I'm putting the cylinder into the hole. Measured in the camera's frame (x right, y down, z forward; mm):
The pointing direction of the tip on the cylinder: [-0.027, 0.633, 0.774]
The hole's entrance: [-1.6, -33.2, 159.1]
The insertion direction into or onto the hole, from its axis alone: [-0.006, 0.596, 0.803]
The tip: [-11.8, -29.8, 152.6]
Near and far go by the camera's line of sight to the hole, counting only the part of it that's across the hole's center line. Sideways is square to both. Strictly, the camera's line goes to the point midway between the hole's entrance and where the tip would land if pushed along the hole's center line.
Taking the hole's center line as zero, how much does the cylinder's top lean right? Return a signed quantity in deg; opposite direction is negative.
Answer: 1
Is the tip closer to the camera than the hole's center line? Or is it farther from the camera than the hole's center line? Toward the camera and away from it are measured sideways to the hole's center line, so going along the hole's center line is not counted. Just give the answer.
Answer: Closer
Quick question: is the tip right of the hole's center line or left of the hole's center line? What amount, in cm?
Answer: Left, 1.06 cm
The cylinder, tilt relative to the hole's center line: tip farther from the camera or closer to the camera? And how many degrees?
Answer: Closer, 3°
